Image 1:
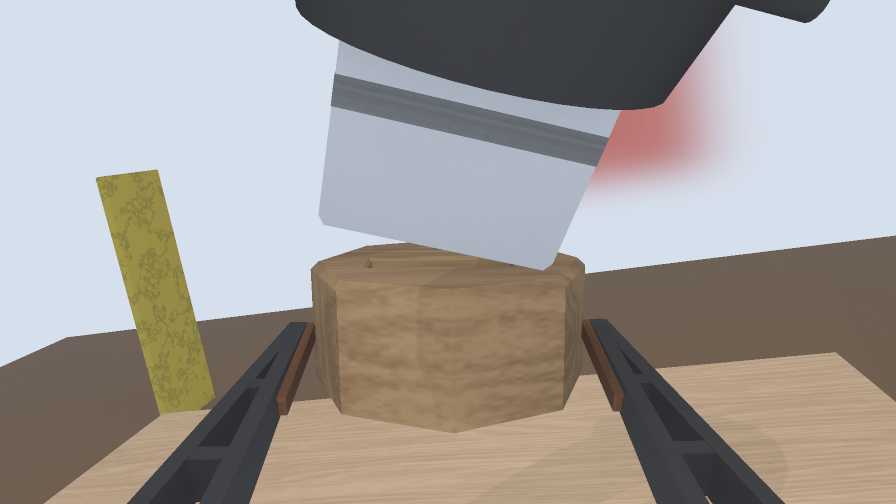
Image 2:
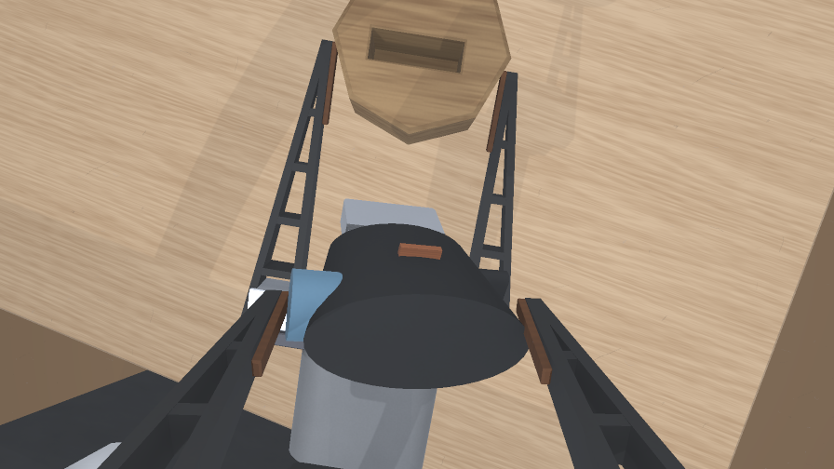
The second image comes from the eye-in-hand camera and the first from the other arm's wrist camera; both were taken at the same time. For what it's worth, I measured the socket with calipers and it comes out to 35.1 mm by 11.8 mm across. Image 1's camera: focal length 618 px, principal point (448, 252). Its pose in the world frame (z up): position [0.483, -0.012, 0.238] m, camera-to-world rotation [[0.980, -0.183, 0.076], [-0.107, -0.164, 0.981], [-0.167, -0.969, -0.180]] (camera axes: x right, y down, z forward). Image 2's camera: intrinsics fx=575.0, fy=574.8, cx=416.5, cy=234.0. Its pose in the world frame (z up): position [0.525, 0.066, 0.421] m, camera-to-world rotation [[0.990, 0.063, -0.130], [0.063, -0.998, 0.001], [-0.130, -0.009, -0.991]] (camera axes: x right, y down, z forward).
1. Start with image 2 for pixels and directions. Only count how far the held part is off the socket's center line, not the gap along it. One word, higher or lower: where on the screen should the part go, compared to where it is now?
higher
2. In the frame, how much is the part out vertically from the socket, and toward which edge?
61.6 mm, toward the bottom edge
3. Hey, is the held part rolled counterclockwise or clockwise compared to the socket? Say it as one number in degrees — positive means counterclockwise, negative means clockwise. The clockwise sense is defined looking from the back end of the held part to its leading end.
-1
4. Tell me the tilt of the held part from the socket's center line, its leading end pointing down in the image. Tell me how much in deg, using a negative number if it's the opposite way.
-31
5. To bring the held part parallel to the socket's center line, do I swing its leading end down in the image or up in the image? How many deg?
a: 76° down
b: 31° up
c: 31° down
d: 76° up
c
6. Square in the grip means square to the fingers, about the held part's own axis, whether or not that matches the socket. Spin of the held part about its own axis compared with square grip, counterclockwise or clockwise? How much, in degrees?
clockwise, 10°
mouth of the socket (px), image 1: (441, 261)
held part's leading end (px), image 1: (437, 230)
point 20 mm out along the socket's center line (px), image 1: (440, 178)
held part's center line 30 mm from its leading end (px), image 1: (495, 17)
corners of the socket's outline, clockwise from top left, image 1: (371, 258), (510, 256), (516, 265), (366, 267)
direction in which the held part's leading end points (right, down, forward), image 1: [-0.22, 0.75, 0.62]
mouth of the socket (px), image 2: (416, 49)
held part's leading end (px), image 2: (387, 213)
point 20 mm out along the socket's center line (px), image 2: (417, 31)
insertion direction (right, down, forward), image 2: [-0.03, -0.01, 1.00]
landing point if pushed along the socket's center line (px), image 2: (388, 214)
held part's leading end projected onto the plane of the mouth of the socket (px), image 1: (438, 343)
